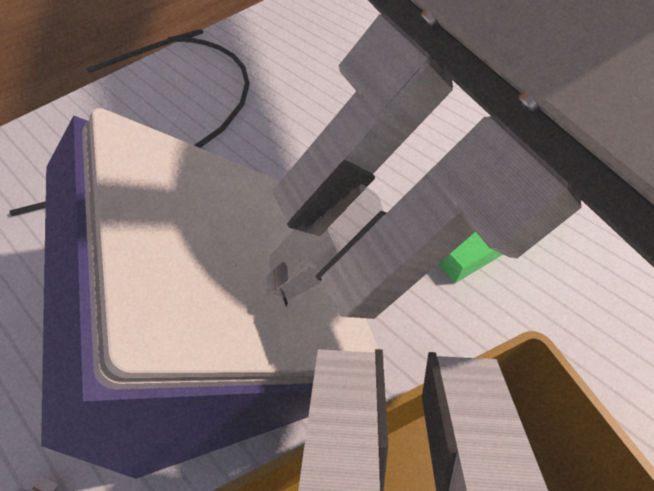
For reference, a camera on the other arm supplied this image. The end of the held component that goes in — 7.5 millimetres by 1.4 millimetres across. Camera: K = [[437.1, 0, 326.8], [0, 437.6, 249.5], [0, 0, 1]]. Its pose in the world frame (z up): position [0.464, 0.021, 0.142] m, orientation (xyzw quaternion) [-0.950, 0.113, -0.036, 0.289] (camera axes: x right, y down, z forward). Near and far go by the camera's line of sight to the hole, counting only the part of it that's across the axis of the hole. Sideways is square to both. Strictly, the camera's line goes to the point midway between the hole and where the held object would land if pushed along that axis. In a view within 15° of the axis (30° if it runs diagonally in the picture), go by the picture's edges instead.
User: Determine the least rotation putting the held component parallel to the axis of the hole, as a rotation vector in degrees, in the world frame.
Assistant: [-4, 1, 4]

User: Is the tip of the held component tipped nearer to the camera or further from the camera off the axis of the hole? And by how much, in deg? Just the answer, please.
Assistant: further, 5°

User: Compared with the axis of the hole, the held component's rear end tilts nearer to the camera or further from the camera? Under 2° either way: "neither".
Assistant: nearer

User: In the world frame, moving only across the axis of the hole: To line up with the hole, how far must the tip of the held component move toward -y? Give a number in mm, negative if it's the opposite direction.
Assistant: -3

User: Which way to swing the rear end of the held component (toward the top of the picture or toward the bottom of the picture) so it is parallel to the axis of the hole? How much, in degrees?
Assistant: up, 3°

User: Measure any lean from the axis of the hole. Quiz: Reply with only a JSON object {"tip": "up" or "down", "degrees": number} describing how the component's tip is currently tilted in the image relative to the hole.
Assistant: {"tip": "up", "degrees": 3}

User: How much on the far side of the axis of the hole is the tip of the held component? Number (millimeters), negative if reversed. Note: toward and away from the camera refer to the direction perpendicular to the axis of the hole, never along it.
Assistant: -12

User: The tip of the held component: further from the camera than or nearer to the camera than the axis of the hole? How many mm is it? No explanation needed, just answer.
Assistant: nearer, 12 mm

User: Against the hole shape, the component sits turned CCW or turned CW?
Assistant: CW

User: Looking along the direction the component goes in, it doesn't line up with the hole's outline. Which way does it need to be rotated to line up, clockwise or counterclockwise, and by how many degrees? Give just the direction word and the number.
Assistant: counterclockwise 11
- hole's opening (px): [284, 297]
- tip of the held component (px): [268, 286]
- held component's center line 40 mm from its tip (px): [360, 213]
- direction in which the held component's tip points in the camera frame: [-0.67, 0.51, 0.54]
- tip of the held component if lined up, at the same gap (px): [297, 285]
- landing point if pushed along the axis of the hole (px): [254, 298]
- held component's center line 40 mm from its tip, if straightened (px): [358, 203]
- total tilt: 6°
